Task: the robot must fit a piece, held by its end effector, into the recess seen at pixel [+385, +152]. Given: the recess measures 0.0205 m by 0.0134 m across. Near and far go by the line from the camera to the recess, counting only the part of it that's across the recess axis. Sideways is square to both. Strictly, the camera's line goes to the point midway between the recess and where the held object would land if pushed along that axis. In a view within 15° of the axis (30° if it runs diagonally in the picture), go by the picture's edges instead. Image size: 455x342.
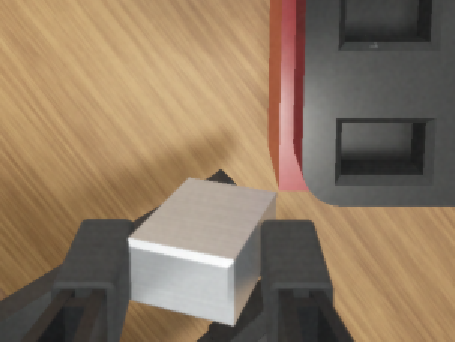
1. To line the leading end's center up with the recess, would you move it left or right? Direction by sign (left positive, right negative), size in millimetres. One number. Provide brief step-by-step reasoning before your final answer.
Leading end at [232, 209], recess at [385, 152]
Gap along the axis ≈ 28.6 mm
Pushed straight in, it lands at [229, 154]
Its miss has a component of 144.7 px left
Scale that way ≈ 4.14 px/mm
Offset = 144.7 / 4.14 = 35.0 mm
Answer: -35.0
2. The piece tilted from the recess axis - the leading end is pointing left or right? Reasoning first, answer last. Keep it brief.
Leading end at [232, 209]
20 mm back along its center line: [191, 265]
If it were straight, that would be at [236, 267]
The difference has a component of 42.1 px left
At about 6.17 px/mm, that's 42.1 / 6.17 = 6.8 mm
Its rear end leans asin(6.8 / 20) = 20° that way, so its leading end points right
Answer: right
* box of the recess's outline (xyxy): [342, 125, 428, 178]
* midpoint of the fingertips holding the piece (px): [197, 249]
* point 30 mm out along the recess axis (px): [429, 210]
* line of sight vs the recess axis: 26°
